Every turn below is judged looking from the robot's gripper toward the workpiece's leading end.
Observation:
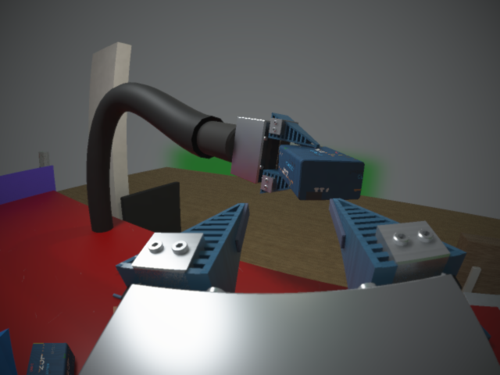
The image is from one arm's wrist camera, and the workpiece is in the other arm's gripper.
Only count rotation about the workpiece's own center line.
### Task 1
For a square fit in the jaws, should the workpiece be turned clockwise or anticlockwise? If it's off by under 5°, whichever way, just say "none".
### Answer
anticlockwise

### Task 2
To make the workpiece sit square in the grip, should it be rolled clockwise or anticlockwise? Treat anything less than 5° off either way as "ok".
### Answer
anticlockwise

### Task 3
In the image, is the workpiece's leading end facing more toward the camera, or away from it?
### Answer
toward
